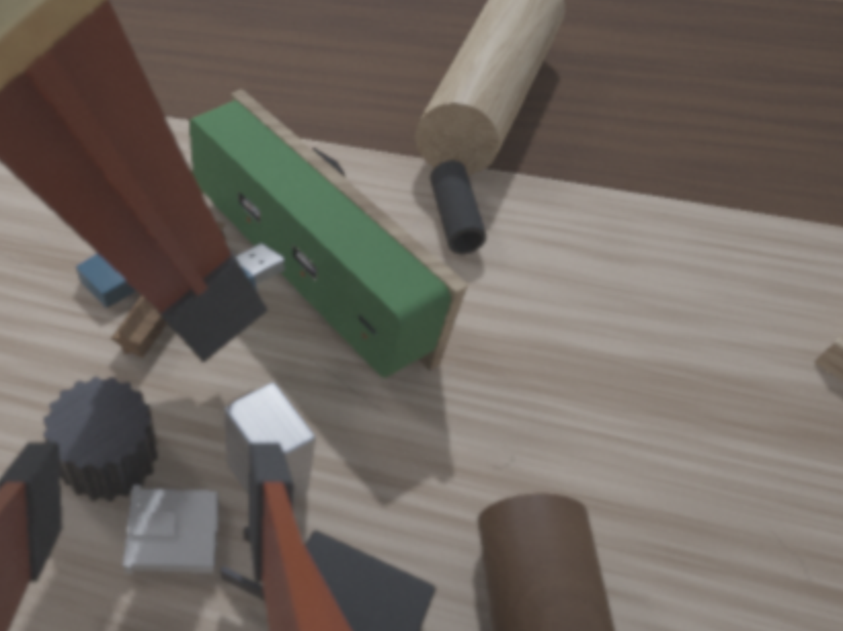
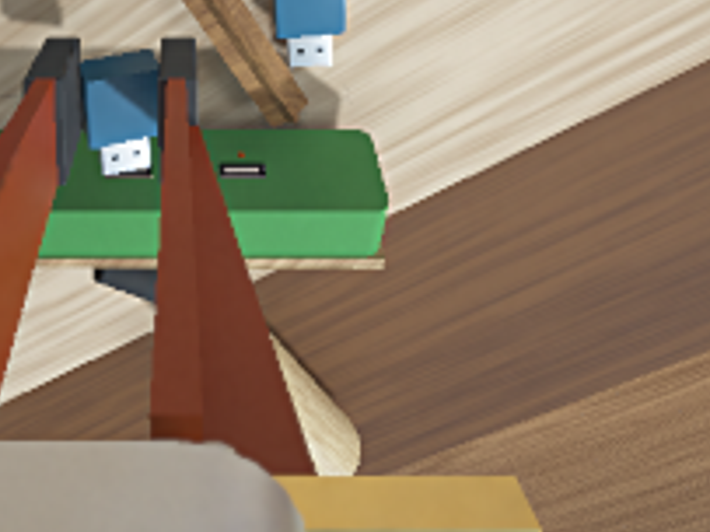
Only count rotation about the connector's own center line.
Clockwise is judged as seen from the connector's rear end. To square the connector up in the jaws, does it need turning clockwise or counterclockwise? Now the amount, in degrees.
Clockwise, 16°
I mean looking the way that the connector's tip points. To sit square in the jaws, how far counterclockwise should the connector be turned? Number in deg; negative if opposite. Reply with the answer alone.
-16
